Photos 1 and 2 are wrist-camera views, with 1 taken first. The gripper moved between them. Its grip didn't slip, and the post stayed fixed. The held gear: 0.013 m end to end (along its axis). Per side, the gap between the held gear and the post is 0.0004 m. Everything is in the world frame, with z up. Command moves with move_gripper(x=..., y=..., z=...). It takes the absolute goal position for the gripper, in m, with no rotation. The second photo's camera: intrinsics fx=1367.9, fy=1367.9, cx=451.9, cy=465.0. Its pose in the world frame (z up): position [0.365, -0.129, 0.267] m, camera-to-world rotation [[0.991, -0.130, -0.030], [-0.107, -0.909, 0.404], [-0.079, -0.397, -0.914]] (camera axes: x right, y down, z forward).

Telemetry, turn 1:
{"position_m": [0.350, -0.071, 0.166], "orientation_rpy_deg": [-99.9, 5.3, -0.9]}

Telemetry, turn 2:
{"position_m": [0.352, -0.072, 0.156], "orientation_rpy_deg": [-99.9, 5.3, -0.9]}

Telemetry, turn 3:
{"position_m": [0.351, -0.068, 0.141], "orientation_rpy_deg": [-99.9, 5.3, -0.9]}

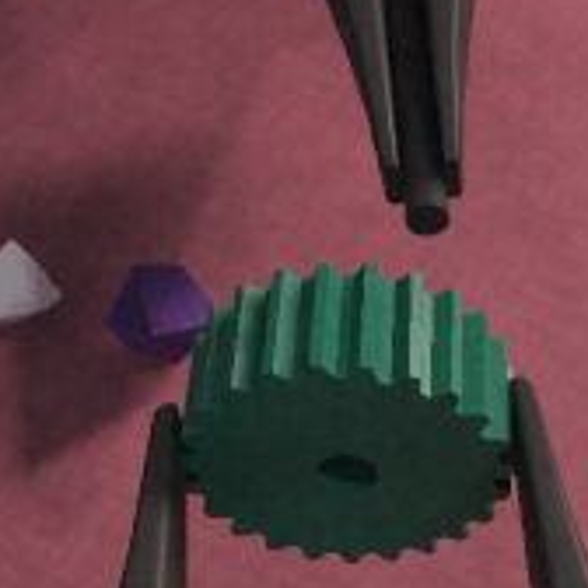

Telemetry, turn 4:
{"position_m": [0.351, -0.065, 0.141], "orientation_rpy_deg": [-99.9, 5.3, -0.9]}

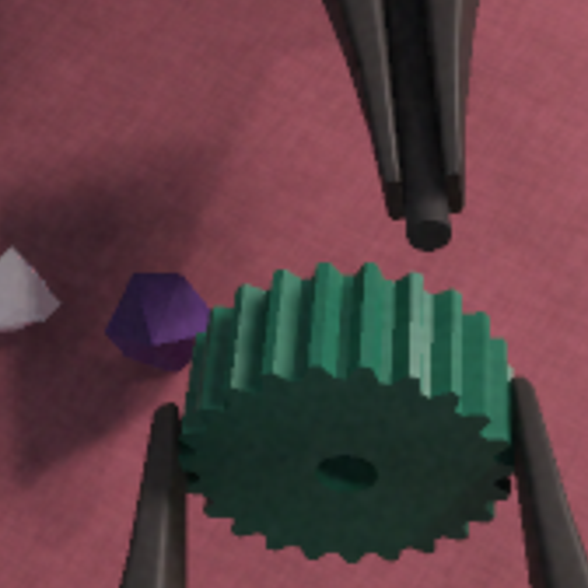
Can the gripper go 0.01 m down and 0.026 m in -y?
move_gripper(x=0.351, y=-0.091, z=0.131)
